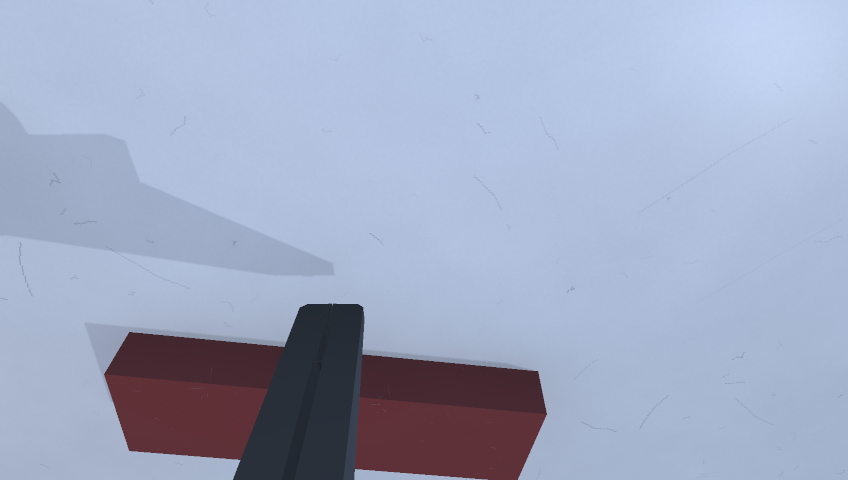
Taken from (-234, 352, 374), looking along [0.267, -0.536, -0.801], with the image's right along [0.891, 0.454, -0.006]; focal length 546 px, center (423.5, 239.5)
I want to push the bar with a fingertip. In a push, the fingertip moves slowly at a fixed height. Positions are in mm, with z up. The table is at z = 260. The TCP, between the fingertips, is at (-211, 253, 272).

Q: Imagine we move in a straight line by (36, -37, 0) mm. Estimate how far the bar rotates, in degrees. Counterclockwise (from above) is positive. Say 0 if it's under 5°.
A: -19

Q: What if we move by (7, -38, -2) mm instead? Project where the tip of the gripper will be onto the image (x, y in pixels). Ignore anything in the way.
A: (310, 392)

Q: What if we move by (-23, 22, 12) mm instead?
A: (259, 243)
